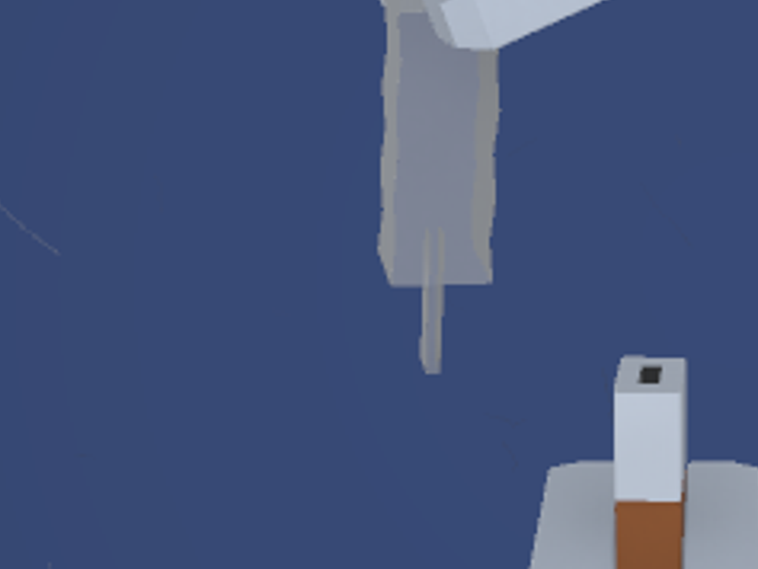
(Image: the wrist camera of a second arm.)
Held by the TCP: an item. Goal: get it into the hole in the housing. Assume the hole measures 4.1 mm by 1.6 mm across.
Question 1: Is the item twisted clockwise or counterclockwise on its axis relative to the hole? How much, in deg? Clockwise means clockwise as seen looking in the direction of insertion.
Can't tell exactly from this view: probably between 15.0° counterclockwise and 49.0° counterclockwise. A closer look or another angle would help.

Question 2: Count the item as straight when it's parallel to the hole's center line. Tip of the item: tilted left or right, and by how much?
Left by 3.8°

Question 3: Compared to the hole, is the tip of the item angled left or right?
Left.

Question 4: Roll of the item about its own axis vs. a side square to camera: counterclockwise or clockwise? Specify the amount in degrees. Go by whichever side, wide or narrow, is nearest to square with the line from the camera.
Can't tell exactly from this view: probably between 7.0° clockwise and 27.0° counterclockwise. A closer look or another angle would help.

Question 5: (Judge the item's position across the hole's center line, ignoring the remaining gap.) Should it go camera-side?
No.

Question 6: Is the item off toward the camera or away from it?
toward
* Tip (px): (430, 366)
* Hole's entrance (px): (650, 374)
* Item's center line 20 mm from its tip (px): (438, 129)
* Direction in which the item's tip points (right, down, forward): [-0.07, 0.98, 0.20]
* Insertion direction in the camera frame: [0.00, 0.98, 0.21]
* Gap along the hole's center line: 2.1 mm
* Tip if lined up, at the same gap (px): (650, 350)
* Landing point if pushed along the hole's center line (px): (431, 390)
